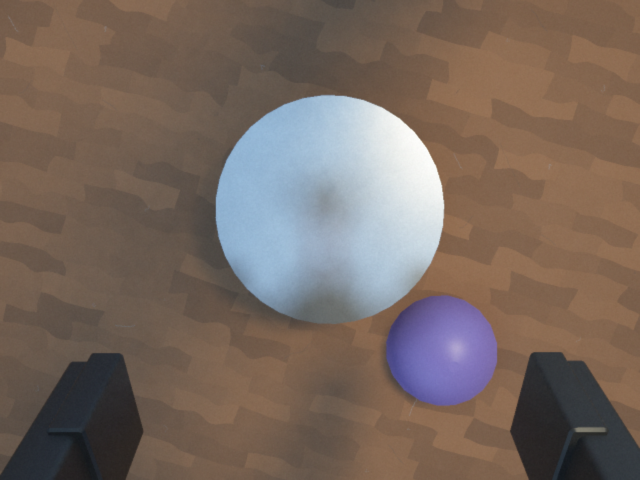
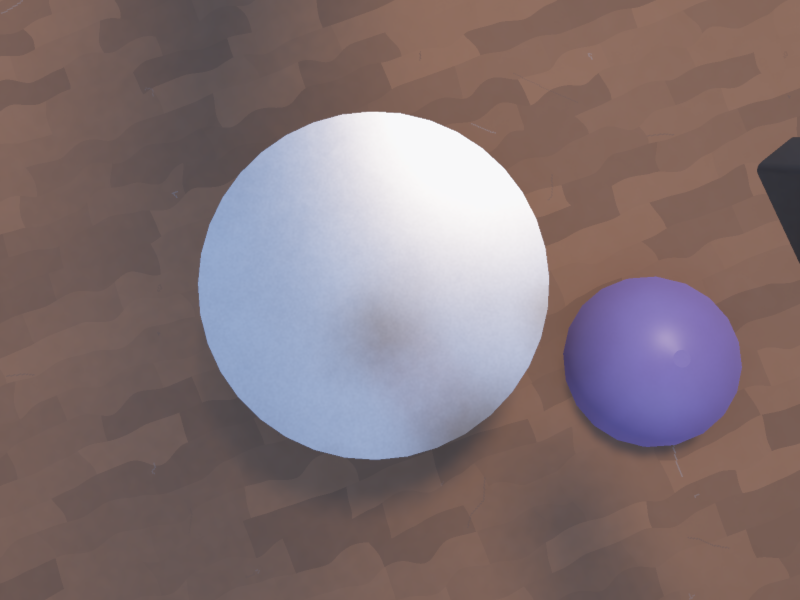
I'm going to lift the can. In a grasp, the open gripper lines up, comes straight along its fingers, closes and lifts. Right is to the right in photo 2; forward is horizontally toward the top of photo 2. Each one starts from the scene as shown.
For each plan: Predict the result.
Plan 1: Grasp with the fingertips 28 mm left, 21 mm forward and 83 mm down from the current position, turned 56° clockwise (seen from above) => It's held firmly, and lifts cleanly.
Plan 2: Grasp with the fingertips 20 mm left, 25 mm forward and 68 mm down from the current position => It slips out of the fingers as they lift.
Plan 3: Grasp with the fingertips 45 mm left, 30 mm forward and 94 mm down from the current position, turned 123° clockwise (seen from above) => It's held firmly, and lifts cleanly.
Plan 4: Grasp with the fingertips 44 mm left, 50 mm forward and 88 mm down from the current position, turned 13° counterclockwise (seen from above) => It's held firmly, and lifts cleanly.
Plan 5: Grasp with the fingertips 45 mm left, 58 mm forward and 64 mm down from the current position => The fingers miss it, and close on air.
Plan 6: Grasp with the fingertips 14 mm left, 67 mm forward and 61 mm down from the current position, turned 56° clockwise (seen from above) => The fingers miss it, and close on air.
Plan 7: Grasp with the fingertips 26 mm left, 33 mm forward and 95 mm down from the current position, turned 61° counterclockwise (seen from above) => It's held firmly, and lifts cleanly.
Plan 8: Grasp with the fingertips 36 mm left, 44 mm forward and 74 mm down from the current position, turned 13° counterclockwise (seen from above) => It's held firmly, and lifts cleanly.
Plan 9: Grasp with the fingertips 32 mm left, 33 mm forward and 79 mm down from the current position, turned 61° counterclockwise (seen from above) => It's held firmly, and lifts cleanly.
